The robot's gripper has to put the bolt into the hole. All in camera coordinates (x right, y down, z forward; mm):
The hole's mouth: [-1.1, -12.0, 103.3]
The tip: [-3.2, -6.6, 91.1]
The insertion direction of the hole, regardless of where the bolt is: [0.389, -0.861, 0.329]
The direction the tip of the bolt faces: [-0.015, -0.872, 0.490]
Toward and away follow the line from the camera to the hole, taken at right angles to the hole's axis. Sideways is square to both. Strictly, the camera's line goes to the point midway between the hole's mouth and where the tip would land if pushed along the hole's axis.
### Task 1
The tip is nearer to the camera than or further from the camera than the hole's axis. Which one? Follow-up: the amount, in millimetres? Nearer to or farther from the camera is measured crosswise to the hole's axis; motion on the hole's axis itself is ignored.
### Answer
Nearer, 9.6 mm

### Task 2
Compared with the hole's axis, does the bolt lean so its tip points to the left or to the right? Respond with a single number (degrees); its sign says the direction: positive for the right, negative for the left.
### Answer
-21

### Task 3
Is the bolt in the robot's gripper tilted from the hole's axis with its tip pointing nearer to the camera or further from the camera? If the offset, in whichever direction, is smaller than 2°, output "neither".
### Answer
Further
